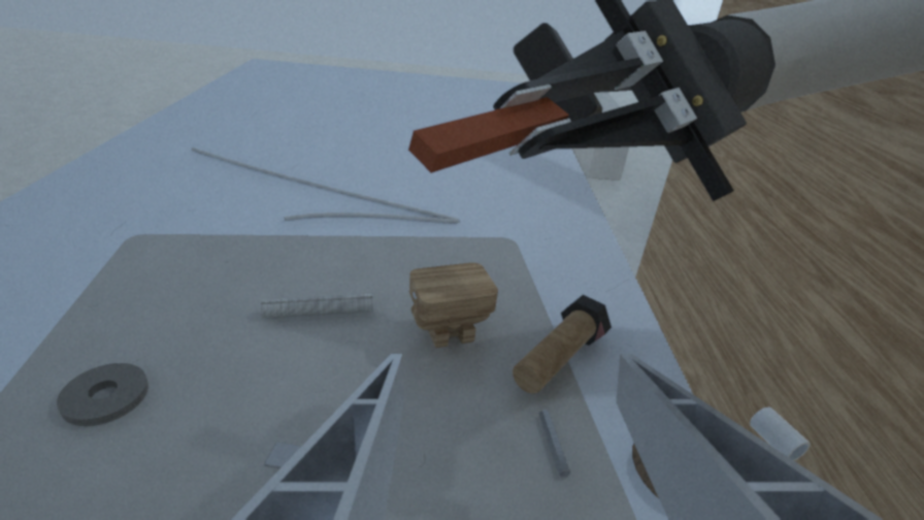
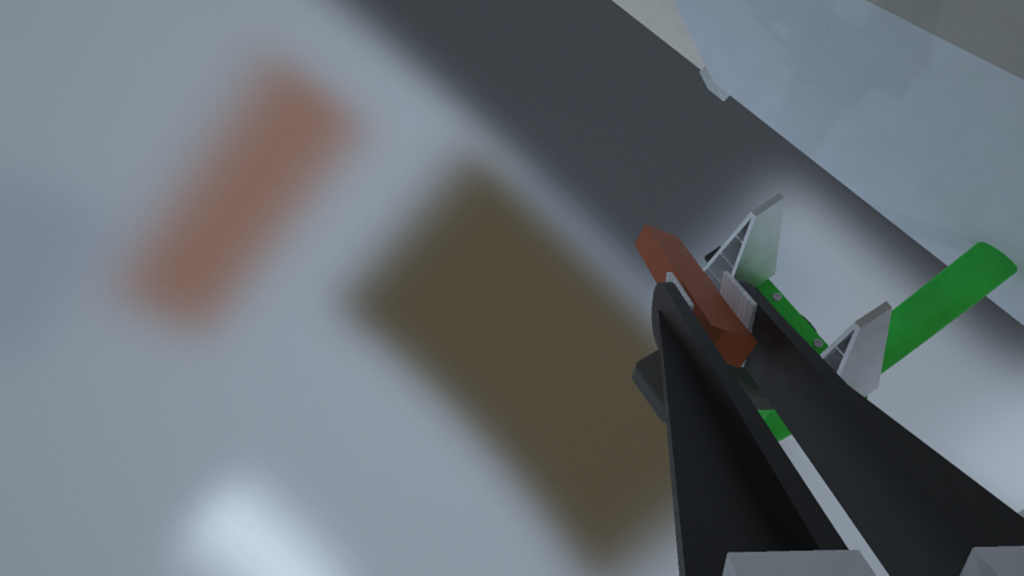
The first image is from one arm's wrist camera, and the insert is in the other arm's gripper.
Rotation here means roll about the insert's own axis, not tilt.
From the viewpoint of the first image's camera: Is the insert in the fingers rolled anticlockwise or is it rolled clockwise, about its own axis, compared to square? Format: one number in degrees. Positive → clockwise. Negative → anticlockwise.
-22

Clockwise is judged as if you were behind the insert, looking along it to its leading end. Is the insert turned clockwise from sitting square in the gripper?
Yes
